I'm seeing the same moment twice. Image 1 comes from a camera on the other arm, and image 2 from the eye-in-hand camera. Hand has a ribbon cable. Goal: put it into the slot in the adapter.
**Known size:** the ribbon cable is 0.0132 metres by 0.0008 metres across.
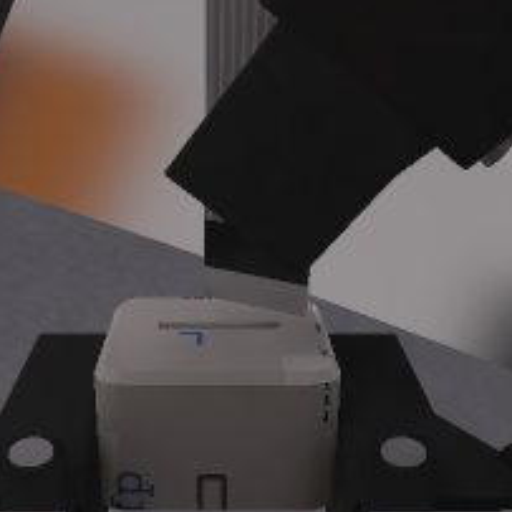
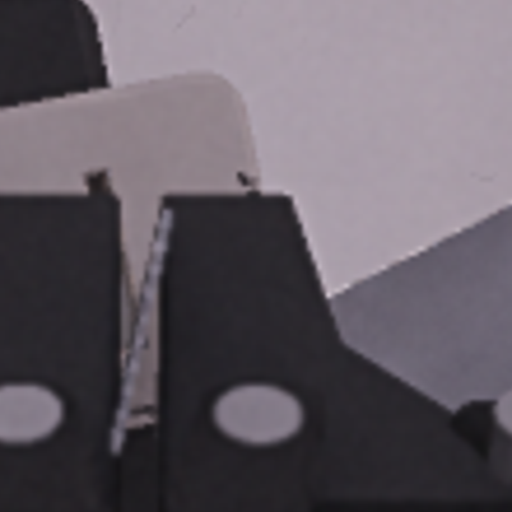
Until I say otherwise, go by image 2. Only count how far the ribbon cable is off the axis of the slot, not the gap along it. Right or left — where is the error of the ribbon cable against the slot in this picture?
Right
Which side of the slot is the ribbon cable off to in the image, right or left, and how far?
Right, 2 mm
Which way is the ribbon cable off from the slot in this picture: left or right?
right
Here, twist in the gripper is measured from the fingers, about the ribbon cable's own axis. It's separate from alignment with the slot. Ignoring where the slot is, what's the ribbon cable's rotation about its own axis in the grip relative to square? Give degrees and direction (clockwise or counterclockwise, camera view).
12° clockwise
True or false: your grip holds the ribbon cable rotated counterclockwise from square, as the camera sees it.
False
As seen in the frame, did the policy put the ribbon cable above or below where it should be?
Below
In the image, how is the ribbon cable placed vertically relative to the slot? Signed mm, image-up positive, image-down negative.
-4 mm
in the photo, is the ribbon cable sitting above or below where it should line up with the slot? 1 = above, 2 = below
2
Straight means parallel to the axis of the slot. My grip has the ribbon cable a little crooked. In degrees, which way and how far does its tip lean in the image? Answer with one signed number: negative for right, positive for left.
-9°
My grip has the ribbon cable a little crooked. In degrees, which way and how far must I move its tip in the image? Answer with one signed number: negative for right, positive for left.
9°
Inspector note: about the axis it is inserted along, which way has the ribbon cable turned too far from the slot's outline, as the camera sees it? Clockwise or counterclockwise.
clockwise
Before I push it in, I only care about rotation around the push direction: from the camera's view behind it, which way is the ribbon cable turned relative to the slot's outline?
Clockwise
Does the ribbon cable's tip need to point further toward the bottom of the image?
Yes
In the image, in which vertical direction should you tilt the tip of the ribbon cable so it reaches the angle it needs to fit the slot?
Down
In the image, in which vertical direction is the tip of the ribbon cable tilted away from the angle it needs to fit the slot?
Up
